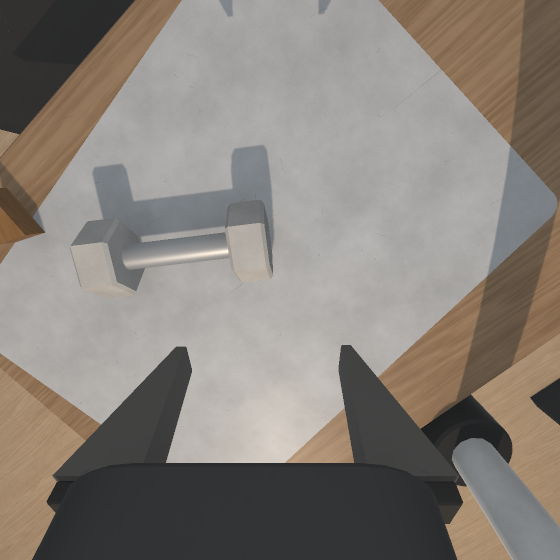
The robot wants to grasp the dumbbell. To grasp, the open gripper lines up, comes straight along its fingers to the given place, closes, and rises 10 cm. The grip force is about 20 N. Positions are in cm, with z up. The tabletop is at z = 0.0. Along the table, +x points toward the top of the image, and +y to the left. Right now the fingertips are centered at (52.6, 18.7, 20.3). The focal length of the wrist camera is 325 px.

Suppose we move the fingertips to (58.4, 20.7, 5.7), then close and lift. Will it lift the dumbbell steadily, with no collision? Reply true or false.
false

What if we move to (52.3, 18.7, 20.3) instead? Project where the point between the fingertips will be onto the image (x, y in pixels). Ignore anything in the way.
(264, 364)

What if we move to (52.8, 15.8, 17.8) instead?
(323, 330)

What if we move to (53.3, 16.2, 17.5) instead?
(315, 319)

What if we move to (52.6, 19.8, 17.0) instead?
(247, 328)

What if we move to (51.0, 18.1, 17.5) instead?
(278, 360)

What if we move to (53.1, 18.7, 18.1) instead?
(266, 326)

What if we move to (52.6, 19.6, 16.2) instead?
(252, 322)

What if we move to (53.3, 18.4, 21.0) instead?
(269, 348)
